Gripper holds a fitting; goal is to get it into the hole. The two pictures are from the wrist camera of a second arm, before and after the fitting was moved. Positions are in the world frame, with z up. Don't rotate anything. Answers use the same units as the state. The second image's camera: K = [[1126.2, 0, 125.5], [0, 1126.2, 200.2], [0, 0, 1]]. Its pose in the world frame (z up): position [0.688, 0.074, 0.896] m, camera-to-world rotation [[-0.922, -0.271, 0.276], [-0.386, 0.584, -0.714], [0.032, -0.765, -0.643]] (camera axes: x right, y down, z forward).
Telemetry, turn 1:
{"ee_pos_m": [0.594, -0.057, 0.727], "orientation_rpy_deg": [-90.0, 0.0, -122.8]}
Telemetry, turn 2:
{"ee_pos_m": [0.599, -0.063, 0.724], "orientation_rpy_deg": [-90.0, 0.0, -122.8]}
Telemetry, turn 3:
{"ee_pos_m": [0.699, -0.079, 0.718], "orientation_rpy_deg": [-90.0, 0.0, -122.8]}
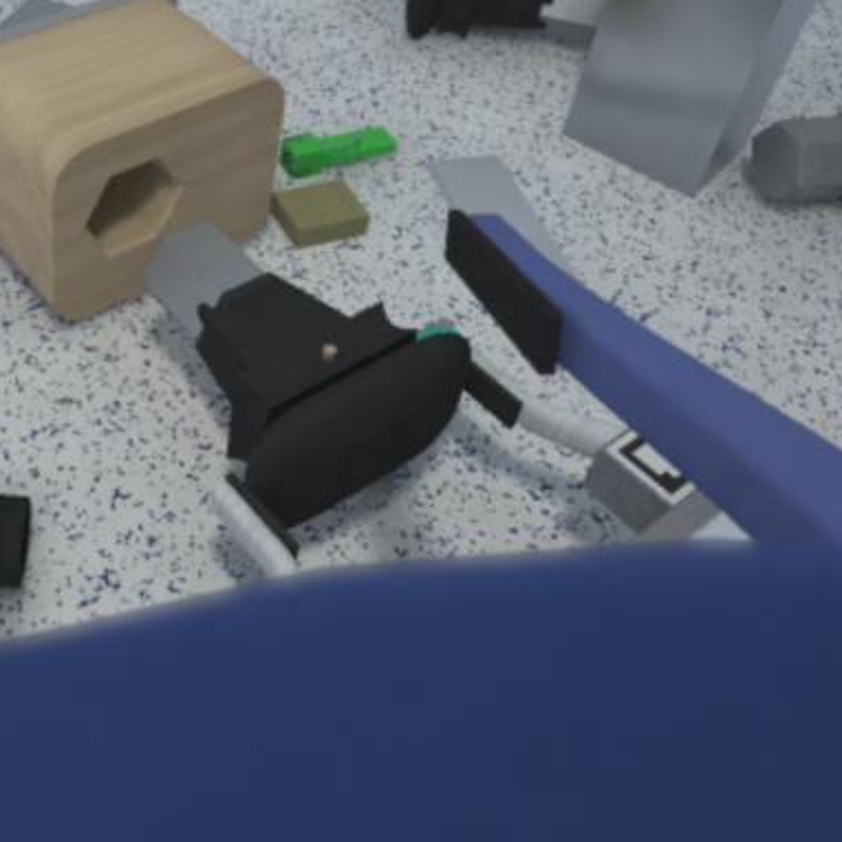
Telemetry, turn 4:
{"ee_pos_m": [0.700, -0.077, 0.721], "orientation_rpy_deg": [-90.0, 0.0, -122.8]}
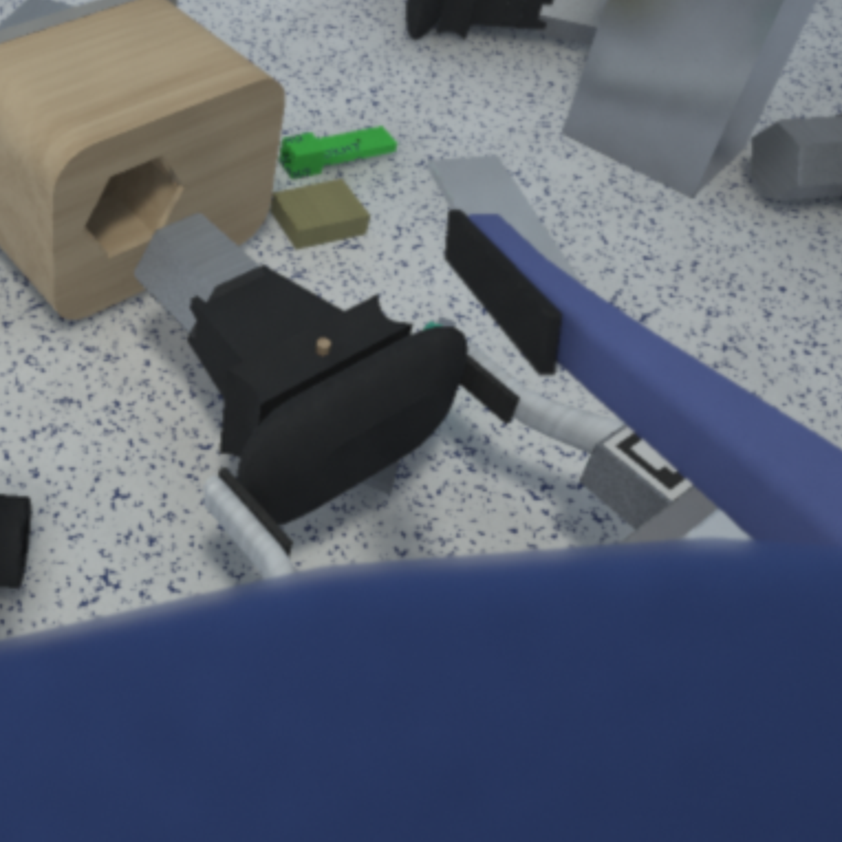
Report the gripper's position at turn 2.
[0.599, -0.063, 0.724]

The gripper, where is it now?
[0.700, -0.077, 0.721]
